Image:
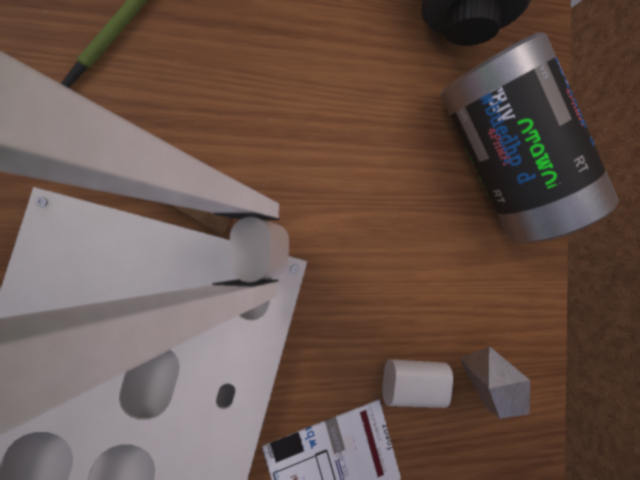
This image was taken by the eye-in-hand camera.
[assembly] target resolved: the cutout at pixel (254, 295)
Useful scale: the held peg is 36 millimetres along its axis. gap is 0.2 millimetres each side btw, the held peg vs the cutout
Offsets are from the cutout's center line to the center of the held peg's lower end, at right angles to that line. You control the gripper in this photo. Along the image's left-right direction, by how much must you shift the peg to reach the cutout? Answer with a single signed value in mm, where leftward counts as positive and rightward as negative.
+8 mm

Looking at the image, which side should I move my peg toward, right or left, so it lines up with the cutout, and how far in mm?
Left, 8 mm

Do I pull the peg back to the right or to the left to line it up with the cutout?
left

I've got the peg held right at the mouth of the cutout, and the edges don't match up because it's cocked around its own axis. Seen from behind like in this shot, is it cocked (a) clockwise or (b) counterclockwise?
b

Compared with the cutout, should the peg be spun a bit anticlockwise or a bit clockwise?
clockwise

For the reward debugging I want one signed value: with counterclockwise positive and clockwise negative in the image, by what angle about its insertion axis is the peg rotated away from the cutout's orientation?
14°

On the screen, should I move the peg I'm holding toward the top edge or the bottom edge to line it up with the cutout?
bottom

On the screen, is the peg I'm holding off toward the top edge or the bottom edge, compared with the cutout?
top

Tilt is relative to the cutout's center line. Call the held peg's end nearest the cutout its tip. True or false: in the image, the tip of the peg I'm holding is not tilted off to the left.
True

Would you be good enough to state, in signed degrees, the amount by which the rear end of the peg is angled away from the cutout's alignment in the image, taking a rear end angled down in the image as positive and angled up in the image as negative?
-2°

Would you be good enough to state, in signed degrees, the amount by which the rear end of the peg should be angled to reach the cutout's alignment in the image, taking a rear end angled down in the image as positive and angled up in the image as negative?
+2°

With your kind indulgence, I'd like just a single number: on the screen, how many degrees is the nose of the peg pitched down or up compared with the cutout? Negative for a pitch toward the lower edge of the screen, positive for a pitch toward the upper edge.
-2°
